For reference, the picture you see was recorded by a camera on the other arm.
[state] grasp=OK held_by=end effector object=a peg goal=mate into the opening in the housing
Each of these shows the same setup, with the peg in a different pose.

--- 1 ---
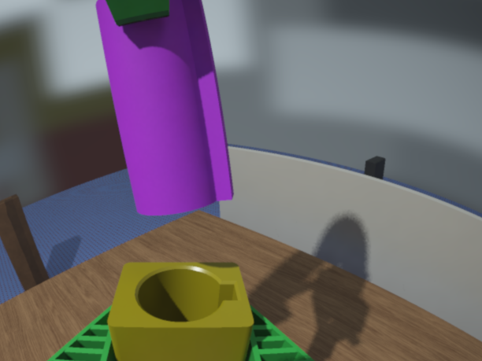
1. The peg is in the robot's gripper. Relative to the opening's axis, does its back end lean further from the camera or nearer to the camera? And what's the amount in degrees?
further, 6°

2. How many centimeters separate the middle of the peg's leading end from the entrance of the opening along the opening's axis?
2.4 cm

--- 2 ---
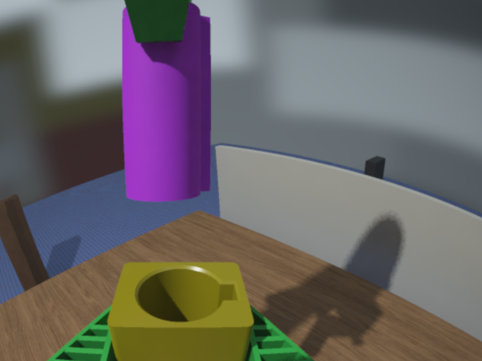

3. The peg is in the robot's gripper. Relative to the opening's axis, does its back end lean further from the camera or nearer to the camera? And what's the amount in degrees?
further, 8°

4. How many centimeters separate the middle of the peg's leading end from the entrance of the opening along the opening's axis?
2.3 cm

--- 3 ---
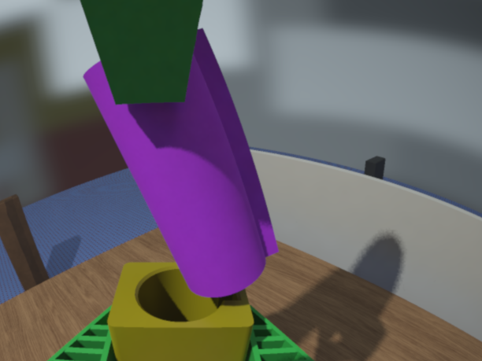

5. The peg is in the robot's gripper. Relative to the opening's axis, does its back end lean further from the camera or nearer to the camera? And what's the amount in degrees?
nearer, 3°

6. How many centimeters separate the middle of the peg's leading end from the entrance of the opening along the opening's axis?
0.7 cm
